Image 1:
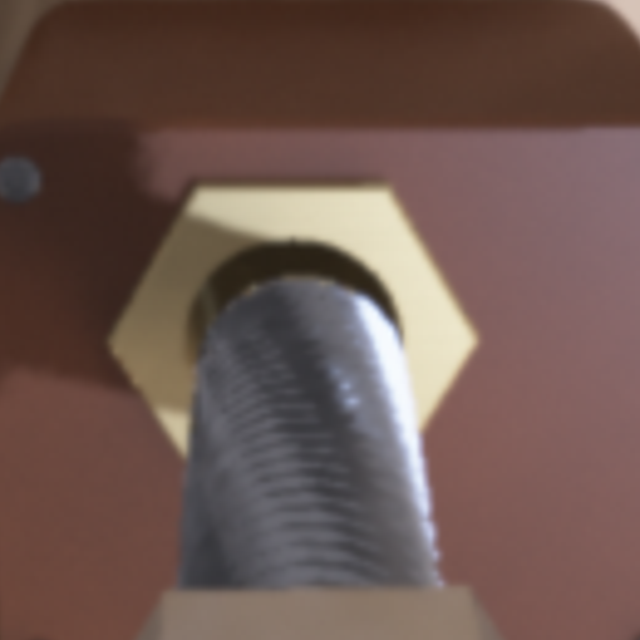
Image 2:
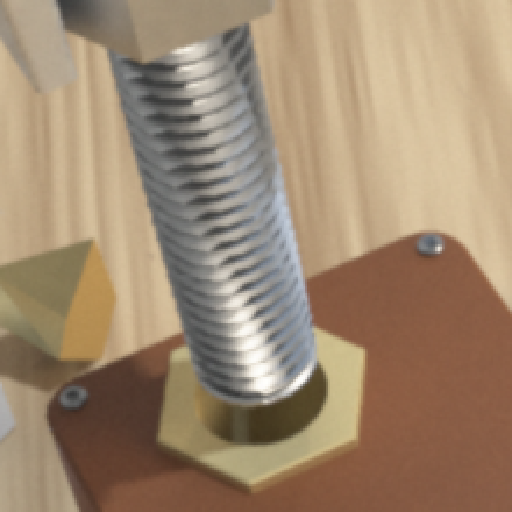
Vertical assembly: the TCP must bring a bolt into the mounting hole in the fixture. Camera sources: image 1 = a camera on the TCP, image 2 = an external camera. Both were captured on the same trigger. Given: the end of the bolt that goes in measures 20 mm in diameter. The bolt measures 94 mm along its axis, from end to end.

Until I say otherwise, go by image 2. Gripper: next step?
It's lined up and straight, so guide it straight in.
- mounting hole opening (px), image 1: [293, 342]
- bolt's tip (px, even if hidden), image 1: [298, 373]
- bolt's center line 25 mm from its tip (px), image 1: [303, 475]
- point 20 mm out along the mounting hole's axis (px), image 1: [296, 417]
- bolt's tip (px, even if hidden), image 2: [255, 360]
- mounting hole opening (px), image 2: [261, 392]
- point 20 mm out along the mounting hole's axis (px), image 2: [241, 309]
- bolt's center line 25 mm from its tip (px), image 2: [229, 251]
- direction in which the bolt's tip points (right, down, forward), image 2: [0.05, 0.58, 0.81]
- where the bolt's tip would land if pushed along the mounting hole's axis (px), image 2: [263, 393]
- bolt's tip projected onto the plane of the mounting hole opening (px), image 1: [297, 344]
